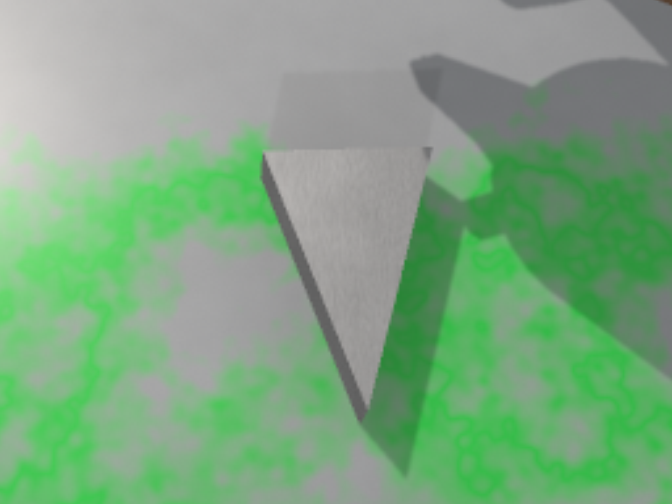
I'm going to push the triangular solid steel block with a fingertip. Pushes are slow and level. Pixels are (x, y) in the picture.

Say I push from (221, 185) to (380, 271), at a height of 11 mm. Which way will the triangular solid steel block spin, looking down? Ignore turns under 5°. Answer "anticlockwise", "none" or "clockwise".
none
